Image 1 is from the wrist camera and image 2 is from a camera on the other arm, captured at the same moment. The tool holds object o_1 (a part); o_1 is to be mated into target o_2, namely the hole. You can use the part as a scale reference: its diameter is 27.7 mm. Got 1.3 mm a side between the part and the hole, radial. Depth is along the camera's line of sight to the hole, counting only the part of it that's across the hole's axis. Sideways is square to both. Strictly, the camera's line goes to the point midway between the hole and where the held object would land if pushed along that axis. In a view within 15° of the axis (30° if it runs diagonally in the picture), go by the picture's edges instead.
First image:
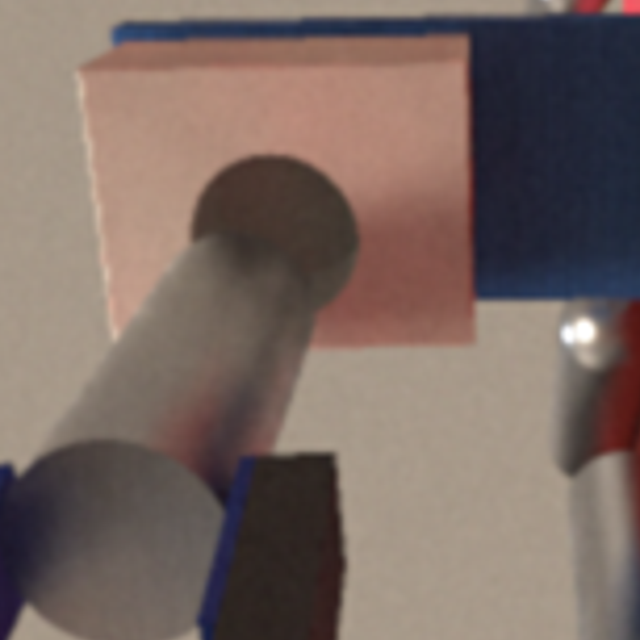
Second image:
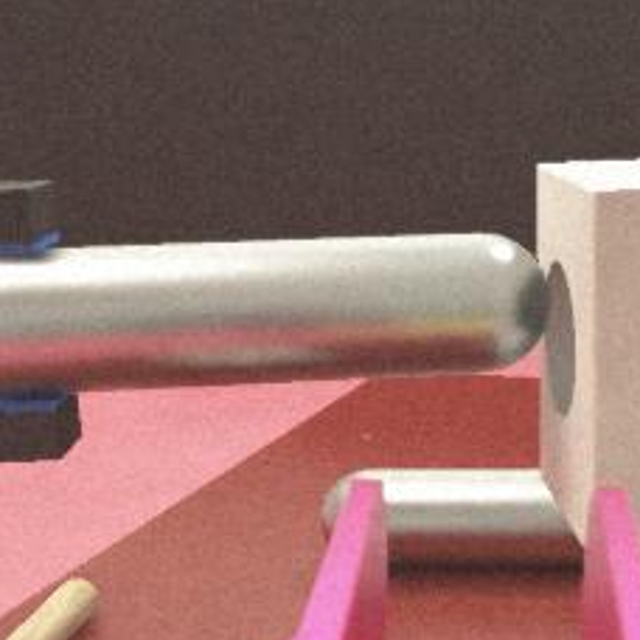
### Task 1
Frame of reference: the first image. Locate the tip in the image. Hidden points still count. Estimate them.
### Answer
(247, 290)
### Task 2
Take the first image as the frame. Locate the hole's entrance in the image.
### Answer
(275, 239)
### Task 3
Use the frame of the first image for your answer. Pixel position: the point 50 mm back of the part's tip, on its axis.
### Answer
(200, 383)
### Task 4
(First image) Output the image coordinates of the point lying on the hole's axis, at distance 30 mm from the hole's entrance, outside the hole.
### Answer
(252, 282)
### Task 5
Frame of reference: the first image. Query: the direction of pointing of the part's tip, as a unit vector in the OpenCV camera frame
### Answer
[-0.02, -0.44, 0.90]
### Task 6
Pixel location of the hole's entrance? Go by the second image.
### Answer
(559, 338)
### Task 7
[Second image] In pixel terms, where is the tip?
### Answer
(548, 300)
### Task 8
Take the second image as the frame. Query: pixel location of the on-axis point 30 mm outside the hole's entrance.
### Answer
(405, 347)
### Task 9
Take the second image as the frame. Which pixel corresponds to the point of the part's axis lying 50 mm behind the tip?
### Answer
(297, 311)
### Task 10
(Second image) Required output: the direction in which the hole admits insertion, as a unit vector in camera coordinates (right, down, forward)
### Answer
[0.99, -0.07, 0.13]
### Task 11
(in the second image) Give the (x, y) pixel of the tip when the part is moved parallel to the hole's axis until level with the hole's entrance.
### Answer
(549, 300)
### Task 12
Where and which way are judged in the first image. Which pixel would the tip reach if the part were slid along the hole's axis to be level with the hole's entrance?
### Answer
(247, 290)
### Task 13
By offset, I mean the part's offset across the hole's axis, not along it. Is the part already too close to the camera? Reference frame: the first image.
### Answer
No
